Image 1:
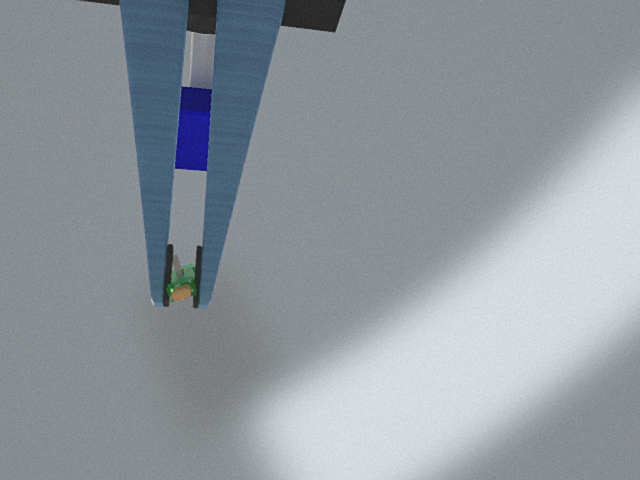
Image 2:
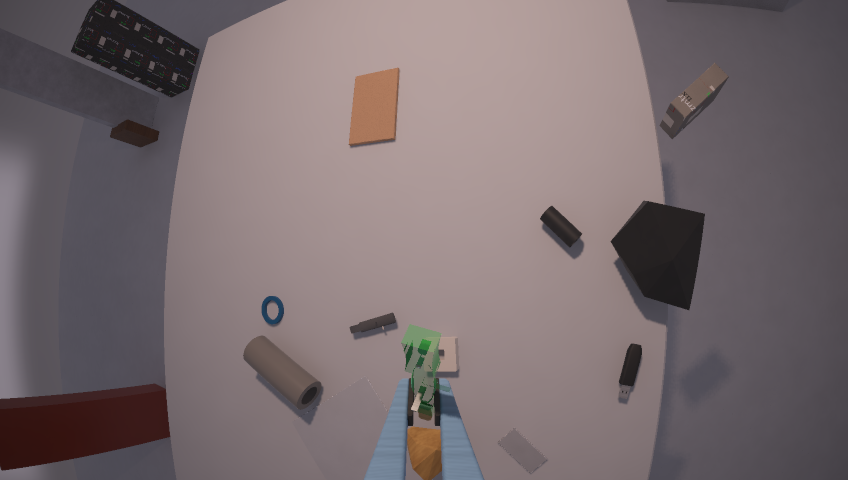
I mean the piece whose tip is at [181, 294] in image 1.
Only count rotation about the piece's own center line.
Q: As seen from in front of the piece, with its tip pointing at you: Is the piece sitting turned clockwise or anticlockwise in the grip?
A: Anticlockwise
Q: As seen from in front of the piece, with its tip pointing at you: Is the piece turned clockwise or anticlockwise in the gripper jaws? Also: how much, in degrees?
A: 20 degrees anticlockwise
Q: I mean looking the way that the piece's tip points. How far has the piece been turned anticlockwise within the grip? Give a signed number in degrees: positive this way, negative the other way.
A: -20
